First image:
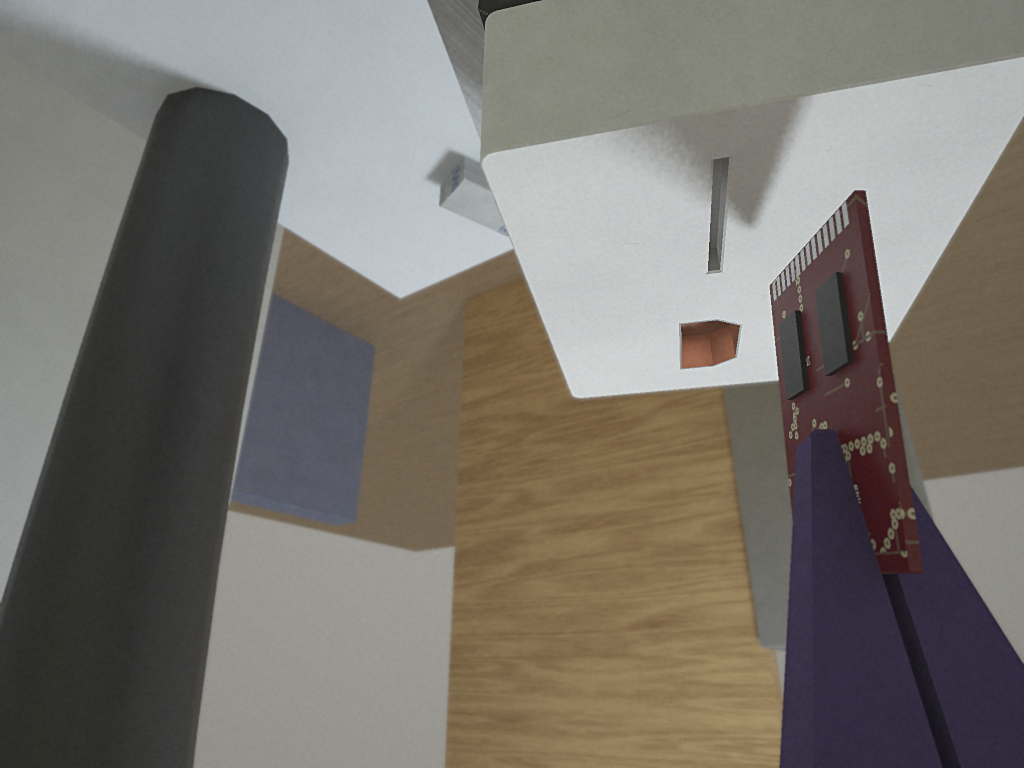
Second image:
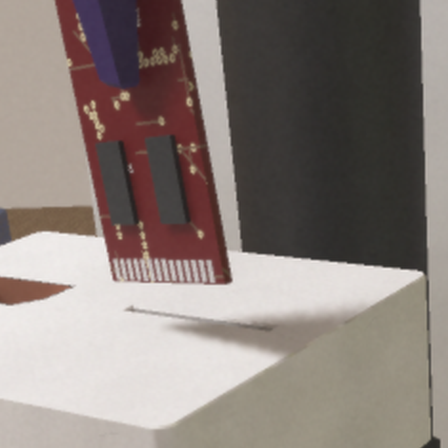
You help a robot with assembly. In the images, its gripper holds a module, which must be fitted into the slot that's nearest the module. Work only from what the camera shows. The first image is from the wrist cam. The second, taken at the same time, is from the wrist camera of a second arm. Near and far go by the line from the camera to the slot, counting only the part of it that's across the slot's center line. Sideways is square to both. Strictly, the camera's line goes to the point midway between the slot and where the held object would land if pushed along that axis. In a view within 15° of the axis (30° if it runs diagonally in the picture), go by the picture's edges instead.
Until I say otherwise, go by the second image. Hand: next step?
Tilt the module's tail end 4.4° right and 7.5° toward the camera, pivoting on its tip. Twist it 13.9° counterclockwise, as seen from its tail end. Move the module 4.1 mm right and 13.4 mm away from the camera. Then push it straight in.
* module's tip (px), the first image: (810, 243)
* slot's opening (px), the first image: (717, 222)
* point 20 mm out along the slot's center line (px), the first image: (732, 317)
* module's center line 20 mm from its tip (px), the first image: (824, 359)
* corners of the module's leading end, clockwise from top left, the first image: (854, 189), (865, 189), (777, 284), (769, 284)
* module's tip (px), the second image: (170, 282)
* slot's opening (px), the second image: (198, 317)
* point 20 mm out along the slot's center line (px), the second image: (186, 206)
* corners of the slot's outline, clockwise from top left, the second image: (125, 309), (133, 305), (276, 325), (268, 330)
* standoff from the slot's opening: 10.9 mm
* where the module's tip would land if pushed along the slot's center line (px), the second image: (177, 344)
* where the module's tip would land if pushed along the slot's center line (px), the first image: (798, 191)
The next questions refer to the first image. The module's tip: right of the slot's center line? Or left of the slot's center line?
right
